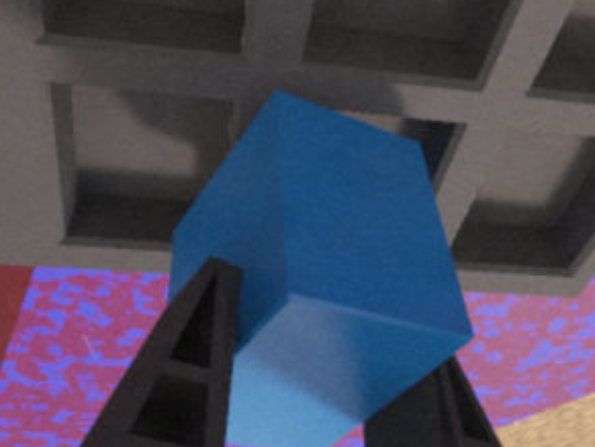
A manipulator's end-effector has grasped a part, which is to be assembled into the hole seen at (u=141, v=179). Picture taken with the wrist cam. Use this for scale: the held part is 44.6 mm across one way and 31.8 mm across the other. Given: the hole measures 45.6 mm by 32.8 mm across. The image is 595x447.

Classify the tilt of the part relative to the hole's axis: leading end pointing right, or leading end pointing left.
Left
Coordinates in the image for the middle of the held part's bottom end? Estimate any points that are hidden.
(291, 185)
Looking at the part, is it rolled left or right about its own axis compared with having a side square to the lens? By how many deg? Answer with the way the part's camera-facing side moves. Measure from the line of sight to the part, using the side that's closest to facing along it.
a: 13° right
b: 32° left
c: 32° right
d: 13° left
c
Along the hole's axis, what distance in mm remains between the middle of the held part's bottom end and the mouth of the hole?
1.2 mm
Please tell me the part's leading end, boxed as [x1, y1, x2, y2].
[178, 90, 414, 259]
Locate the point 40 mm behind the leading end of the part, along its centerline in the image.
(306, 387)
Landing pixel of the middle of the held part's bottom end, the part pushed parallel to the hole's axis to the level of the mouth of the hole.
(291, 181)
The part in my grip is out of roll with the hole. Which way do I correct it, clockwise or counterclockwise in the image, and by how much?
Counterclockwise, by 21°.
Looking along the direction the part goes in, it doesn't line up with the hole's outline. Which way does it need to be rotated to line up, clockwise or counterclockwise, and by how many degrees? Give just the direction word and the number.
counterclockwise 21
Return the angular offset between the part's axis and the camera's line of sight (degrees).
51°
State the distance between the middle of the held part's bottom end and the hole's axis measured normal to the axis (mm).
30.3 mm
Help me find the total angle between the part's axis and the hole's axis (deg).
3°
